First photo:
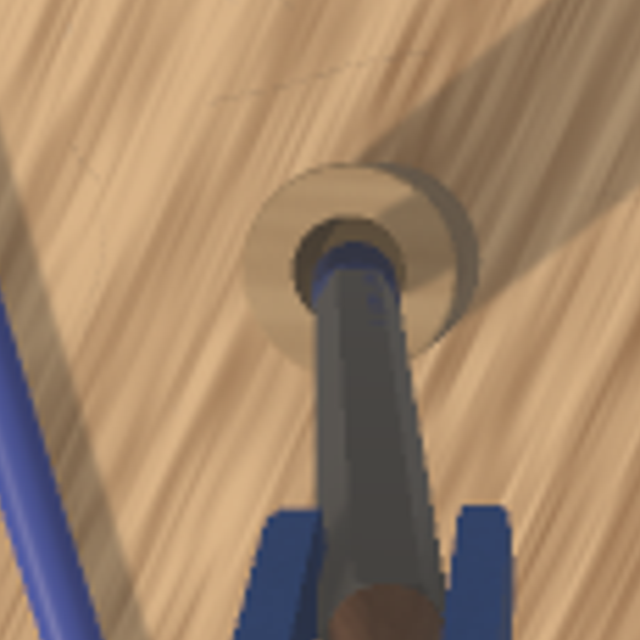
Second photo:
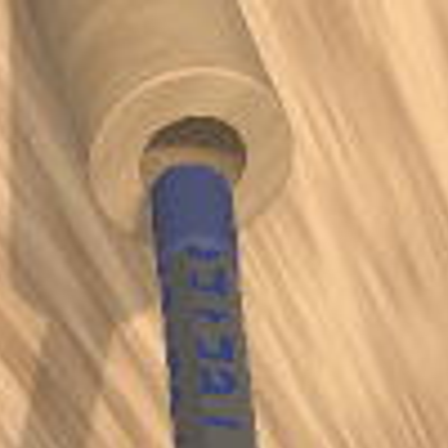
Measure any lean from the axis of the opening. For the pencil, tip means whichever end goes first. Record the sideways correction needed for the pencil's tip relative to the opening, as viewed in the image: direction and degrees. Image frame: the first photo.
Right, 7°
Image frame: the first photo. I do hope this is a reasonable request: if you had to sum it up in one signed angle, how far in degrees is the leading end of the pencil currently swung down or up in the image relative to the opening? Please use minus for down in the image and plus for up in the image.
+8°
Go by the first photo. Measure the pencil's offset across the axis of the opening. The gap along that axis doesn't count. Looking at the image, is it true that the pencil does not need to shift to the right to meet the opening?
Yes
